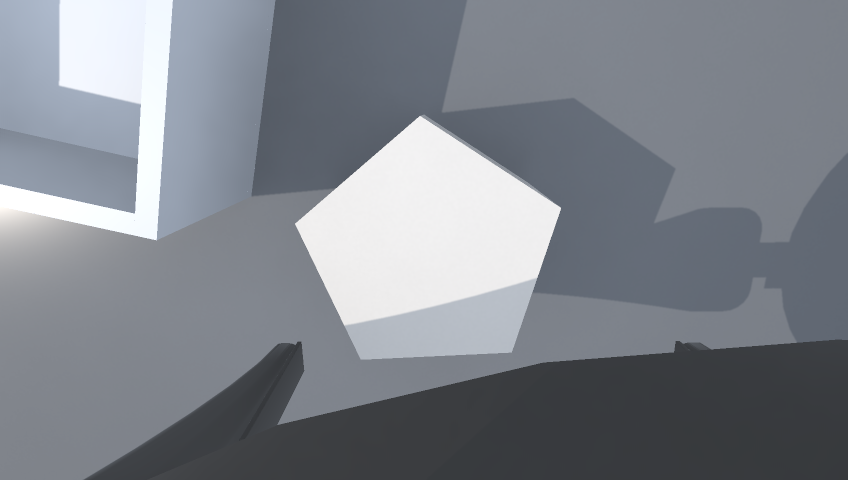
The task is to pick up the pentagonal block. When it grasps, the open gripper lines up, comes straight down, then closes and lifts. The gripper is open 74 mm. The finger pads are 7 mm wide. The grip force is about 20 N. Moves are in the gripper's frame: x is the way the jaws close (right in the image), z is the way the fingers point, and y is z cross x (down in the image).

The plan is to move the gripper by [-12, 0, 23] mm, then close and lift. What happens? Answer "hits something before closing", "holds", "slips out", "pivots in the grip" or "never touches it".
holds
